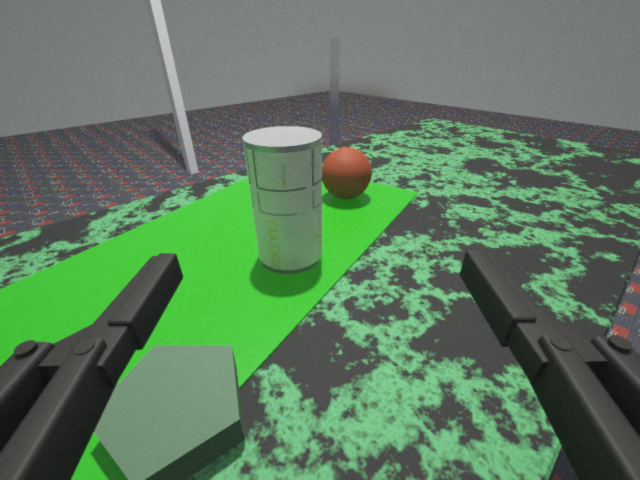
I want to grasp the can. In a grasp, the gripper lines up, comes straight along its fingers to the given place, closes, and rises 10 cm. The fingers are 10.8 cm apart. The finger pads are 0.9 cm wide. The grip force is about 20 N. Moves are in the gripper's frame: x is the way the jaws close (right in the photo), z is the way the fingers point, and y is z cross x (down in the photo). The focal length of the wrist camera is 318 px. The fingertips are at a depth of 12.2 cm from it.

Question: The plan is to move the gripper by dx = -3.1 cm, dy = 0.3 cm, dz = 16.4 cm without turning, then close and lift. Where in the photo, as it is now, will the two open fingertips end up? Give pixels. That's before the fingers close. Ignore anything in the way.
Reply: (217, 149) and (347, 147)

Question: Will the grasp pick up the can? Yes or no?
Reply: Yes

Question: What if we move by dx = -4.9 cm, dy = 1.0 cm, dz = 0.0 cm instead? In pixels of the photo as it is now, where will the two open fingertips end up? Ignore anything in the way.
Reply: (66, 287) and (334, 284)

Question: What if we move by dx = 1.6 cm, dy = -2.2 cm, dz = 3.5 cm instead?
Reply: (234, 176) and (480, 174)
